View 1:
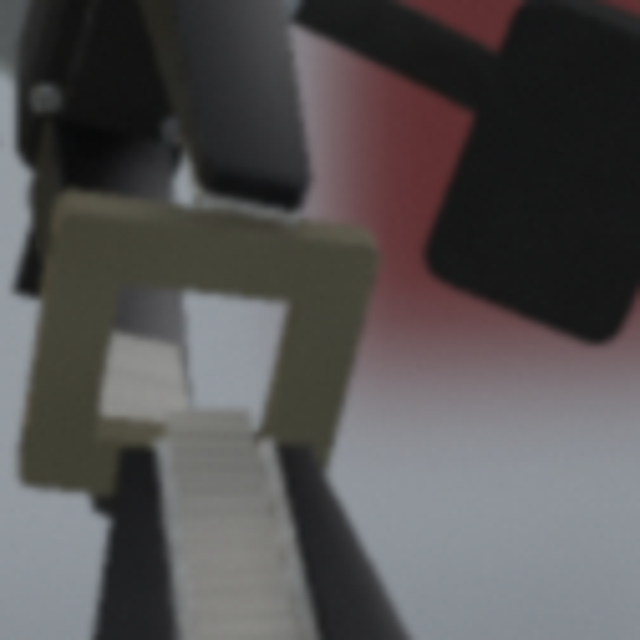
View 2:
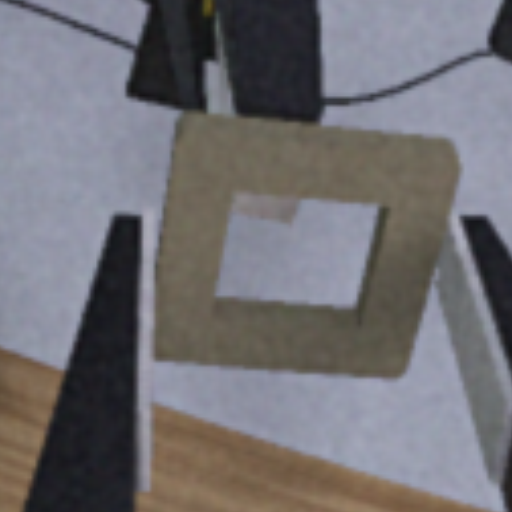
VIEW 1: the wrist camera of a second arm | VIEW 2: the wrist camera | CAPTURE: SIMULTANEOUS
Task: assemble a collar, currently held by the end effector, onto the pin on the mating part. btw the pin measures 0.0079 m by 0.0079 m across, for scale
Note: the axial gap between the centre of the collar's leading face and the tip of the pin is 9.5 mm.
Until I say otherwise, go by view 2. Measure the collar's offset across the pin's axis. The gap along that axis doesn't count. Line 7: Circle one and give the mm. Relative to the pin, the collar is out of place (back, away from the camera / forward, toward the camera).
Back, away from the camera, 1.3 mm
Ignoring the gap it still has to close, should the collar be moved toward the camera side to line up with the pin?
Yes
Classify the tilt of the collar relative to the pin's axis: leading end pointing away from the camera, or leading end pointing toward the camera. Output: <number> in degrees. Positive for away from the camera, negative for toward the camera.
0
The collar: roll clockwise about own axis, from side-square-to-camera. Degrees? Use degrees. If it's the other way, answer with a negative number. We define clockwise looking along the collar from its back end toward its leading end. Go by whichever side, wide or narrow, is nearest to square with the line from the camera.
17
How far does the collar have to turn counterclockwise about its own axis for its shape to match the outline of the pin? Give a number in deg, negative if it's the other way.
-8
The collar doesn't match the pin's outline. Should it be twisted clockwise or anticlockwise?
clockwise
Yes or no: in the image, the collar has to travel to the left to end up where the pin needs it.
Yes
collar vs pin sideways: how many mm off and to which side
2.2 mm, right
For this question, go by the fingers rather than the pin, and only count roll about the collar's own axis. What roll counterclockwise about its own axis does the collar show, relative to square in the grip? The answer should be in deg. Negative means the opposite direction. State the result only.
-6
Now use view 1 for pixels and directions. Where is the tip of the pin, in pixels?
[205, 445]
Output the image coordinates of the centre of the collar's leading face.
[194, 372]
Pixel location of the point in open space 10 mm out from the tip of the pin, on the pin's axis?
[196, 391]
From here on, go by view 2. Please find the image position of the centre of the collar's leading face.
[295, 241]
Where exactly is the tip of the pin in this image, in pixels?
[270, 191]
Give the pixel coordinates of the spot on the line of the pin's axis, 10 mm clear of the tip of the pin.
[276, 237]
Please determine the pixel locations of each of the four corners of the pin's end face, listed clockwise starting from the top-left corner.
[248, 157], [311, 171], [291, 225], [230, 211]
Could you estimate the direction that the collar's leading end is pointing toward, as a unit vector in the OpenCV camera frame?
[-0.02, -0.41, 0.91]
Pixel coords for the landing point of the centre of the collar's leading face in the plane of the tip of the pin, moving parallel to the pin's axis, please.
[289, 198]
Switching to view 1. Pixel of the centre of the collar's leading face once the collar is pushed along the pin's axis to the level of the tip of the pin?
[203, 423]
